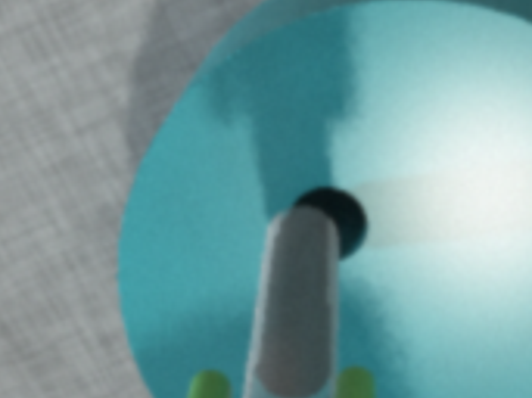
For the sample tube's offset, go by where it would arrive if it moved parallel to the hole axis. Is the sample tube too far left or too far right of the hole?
left

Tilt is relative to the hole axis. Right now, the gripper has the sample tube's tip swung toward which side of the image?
Left

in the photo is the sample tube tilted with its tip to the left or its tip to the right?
left

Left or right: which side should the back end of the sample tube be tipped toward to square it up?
Left
